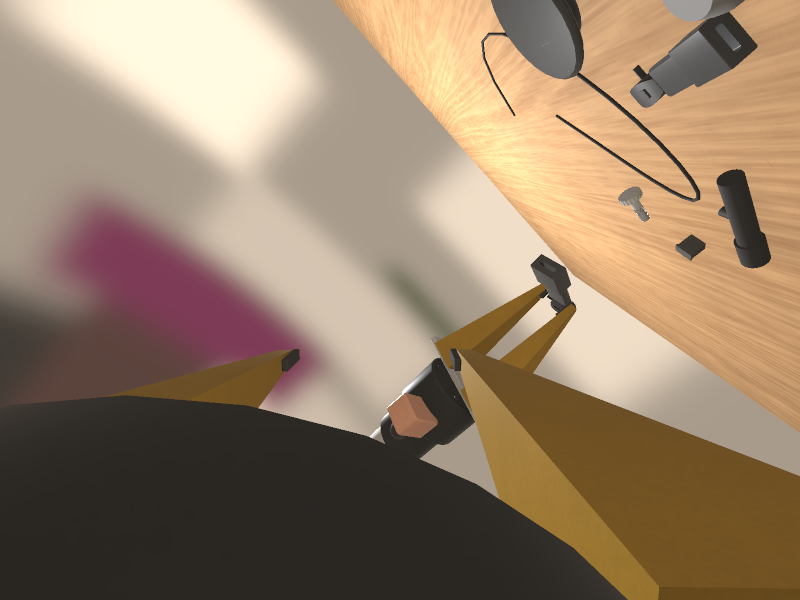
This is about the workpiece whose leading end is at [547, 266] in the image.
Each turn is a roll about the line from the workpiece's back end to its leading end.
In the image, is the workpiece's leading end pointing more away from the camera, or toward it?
toward
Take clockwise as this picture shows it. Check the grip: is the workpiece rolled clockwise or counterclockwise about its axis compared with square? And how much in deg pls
counterclockwise, 14°
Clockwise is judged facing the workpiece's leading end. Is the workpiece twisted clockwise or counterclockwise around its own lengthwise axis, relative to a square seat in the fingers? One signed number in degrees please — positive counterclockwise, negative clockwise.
+14
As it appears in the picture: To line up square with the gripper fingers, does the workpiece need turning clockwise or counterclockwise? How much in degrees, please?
clockwise, 14°
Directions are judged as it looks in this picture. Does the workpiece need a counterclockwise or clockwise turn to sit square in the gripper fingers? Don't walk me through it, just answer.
clockwise
